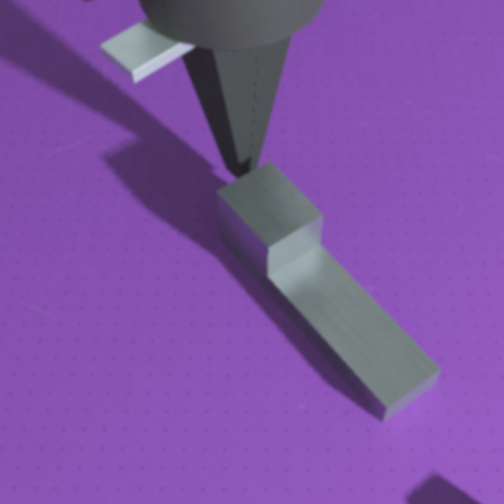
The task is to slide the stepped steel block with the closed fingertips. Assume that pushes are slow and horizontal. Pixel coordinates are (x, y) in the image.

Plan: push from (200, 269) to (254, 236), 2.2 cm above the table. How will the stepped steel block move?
It slides, and turns clockwise by about 10° (seen from above).

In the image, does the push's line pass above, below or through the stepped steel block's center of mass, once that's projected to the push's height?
Above it

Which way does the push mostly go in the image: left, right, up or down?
right
